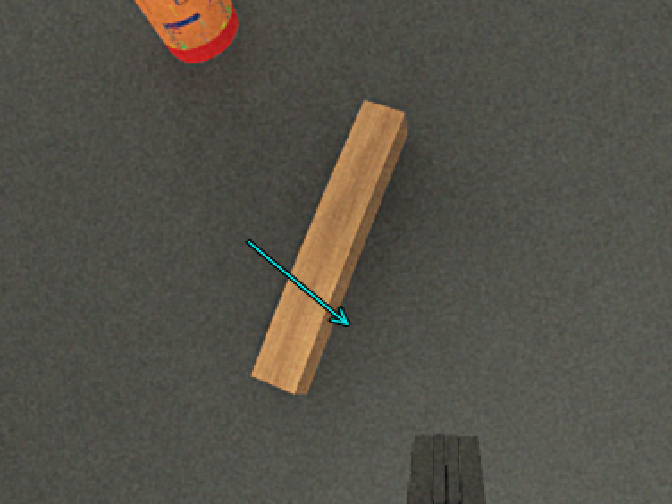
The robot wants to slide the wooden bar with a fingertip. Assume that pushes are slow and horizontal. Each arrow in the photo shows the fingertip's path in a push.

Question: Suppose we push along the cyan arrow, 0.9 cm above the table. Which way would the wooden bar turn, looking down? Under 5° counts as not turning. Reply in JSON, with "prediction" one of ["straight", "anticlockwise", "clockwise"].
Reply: {"prediction": "anticlockwise"}
